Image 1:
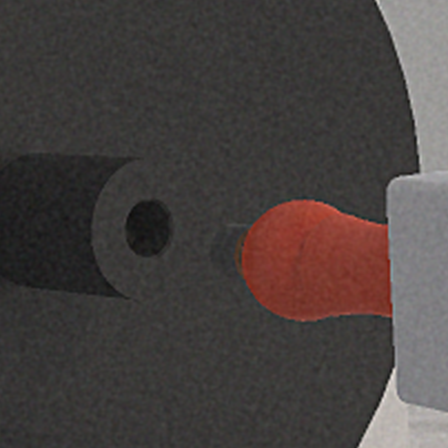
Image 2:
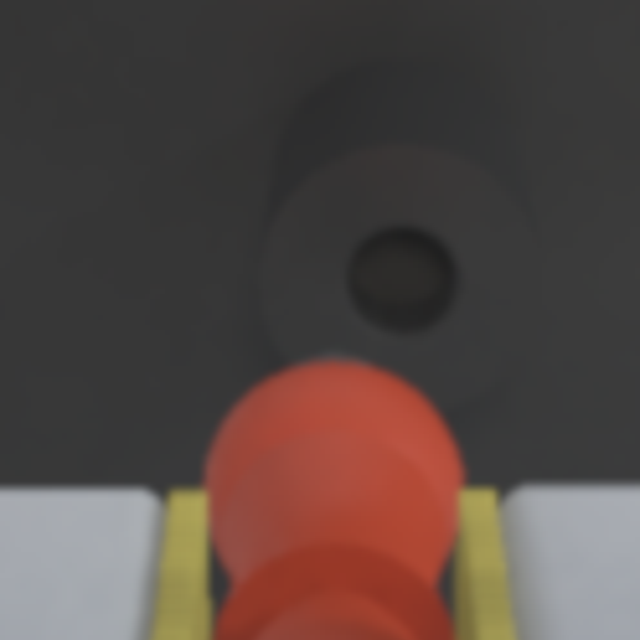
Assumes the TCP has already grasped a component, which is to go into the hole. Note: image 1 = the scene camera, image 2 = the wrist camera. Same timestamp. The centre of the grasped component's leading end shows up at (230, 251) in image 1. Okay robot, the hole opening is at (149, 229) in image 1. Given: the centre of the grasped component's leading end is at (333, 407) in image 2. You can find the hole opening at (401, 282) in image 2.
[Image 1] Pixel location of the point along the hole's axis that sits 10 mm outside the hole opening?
(206, 233)
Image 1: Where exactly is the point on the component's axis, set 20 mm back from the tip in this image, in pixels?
(365, 267)
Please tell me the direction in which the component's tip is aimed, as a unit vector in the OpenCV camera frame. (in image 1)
[-0.62, 0.02, 0.78]
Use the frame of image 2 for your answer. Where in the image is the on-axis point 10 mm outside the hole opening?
(403, 337)
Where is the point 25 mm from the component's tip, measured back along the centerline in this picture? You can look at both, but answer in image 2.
(334, 617)
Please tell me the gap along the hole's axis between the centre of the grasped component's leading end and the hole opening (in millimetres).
18.2 mm
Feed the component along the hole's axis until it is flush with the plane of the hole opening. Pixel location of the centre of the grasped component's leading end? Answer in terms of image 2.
(336, 299)
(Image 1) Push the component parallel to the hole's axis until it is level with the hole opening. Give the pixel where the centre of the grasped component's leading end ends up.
(124, 242)
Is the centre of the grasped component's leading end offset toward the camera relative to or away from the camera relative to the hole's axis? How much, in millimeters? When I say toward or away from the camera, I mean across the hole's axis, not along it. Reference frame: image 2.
Away, 1.0 mm
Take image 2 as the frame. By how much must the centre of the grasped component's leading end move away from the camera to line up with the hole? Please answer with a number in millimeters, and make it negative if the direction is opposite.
-1.0
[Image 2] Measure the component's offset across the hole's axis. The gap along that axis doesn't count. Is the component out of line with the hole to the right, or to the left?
left
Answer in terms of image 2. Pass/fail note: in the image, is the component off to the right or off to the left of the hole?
Off to the left
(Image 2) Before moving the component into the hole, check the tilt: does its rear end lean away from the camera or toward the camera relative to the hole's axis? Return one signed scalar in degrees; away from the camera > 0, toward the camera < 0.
+1.4
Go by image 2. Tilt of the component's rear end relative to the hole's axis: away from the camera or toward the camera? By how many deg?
Away, 1.4 degrees
